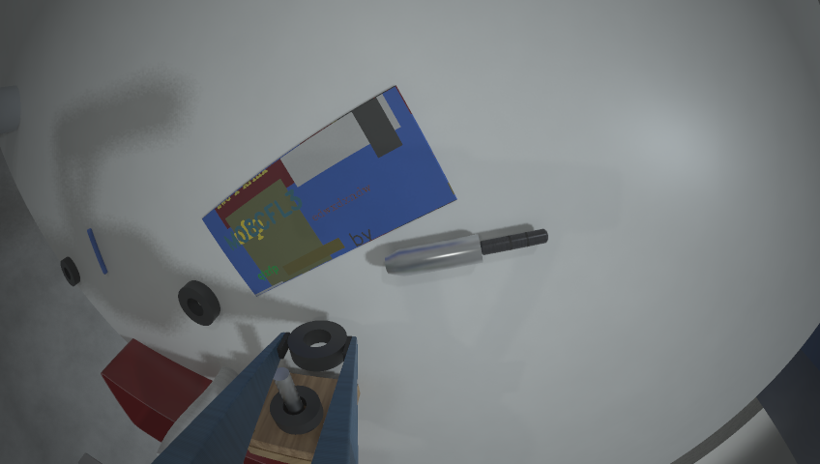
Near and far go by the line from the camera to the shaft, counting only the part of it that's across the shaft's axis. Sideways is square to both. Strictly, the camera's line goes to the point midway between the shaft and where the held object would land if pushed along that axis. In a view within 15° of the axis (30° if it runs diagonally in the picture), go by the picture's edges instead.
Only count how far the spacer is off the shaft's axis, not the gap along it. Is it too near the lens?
No
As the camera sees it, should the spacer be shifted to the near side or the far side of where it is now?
the near side
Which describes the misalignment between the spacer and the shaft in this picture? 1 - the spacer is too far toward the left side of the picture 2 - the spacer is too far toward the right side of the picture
2
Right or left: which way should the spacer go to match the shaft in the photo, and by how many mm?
Left, 22.7 mm
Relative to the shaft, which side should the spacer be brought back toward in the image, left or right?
Left
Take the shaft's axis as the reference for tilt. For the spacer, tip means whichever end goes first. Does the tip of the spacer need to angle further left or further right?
Further right
